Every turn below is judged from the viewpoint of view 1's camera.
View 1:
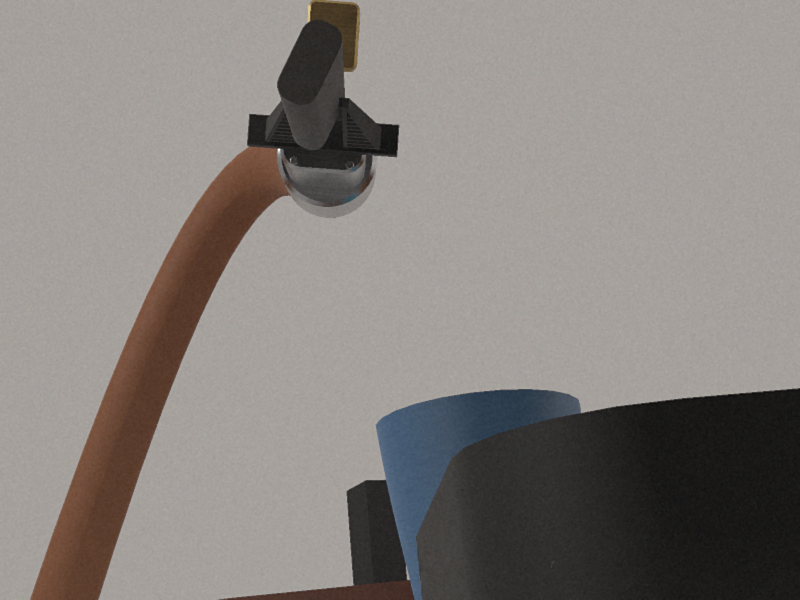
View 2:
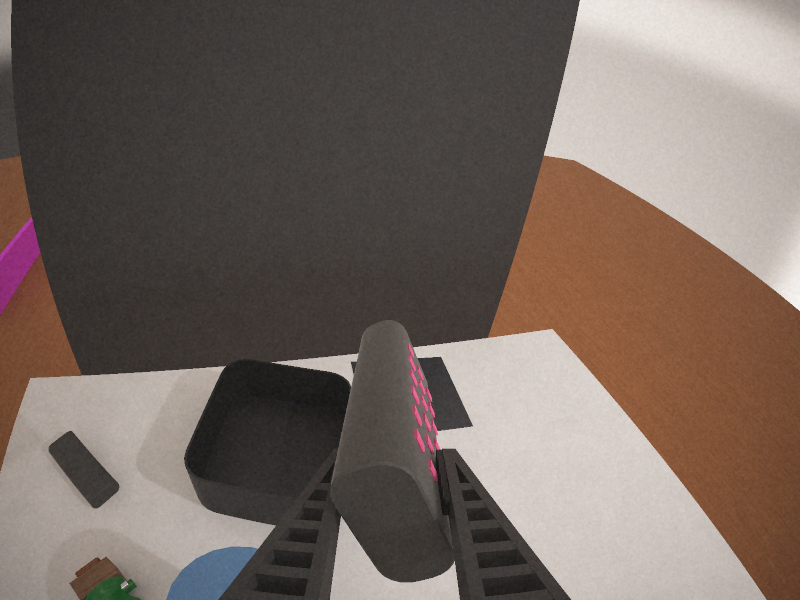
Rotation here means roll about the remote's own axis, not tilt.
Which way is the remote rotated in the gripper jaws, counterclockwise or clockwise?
Clockwise
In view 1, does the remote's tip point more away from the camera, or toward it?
Toward
